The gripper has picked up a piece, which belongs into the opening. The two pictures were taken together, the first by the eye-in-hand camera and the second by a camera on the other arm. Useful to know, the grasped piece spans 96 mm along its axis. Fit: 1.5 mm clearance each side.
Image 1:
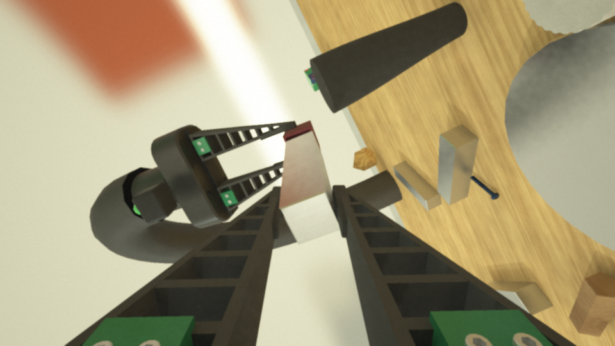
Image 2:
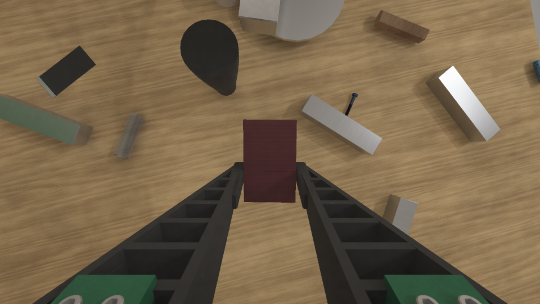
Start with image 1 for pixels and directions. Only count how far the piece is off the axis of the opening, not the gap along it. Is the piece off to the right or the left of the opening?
It's off to the right.
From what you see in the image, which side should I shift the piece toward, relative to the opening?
The left
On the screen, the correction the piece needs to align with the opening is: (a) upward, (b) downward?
(b) downward
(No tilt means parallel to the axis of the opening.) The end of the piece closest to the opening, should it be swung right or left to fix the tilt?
It should be swung right.
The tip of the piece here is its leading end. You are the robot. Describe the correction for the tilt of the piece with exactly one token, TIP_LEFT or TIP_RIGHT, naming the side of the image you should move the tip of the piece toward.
TIP_RIGHT
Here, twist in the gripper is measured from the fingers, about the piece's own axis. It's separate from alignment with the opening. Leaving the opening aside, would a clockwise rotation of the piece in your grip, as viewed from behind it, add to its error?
No
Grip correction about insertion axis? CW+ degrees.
+21.1°
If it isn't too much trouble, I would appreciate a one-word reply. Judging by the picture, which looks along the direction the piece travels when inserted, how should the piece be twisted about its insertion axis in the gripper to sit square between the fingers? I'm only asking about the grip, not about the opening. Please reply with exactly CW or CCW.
CW
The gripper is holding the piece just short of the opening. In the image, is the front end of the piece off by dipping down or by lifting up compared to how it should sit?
up
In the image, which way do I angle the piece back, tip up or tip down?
Tip down
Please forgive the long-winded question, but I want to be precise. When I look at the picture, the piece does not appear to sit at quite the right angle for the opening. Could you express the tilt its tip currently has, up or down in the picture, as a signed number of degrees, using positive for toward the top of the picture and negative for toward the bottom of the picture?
+6.8°
